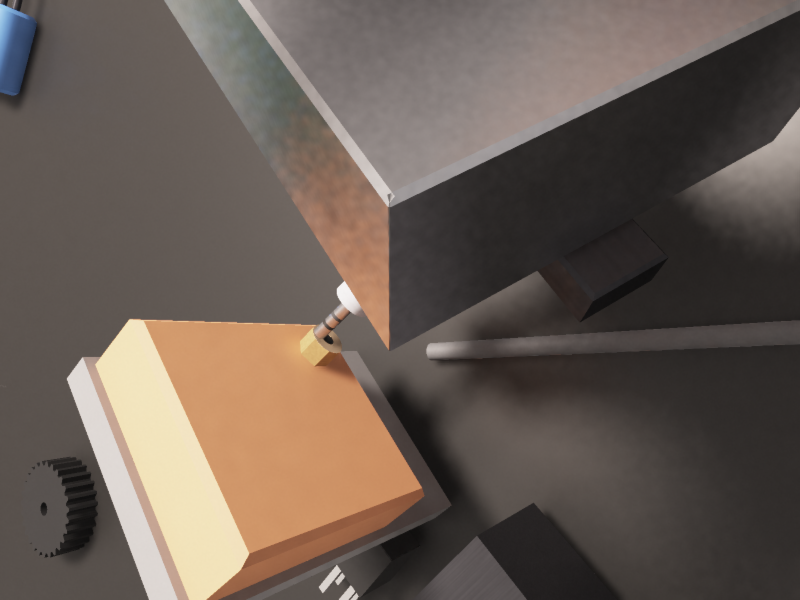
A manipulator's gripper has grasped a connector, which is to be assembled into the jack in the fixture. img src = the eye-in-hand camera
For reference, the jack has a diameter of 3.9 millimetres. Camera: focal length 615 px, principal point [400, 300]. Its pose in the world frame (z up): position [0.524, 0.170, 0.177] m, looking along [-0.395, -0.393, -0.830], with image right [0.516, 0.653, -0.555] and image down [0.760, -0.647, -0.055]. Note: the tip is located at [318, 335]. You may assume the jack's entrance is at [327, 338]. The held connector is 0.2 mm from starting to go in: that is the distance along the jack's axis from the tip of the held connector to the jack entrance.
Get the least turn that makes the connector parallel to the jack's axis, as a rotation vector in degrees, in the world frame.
[2, 0, 0]

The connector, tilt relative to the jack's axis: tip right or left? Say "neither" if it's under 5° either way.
neither

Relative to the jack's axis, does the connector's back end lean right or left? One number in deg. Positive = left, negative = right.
-1

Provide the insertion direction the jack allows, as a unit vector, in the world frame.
[0.00, -1.00, 0.00]

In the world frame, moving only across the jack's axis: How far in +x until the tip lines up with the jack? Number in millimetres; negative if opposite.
1

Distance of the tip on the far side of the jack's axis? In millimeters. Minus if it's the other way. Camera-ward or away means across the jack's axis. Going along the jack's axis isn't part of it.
-2
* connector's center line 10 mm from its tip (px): [342, 311]
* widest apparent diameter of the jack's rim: 14 px
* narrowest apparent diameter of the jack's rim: 7 px
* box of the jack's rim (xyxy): [321, 333, 333, 344]
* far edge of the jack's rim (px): [330, 336]
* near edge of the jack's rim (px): [325, 341]
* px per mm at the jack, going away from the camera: 1.9
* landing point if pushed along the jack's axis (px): [317, 335]
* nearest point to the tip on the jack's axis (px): [328, 338]
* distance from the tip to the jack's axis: 3 mm
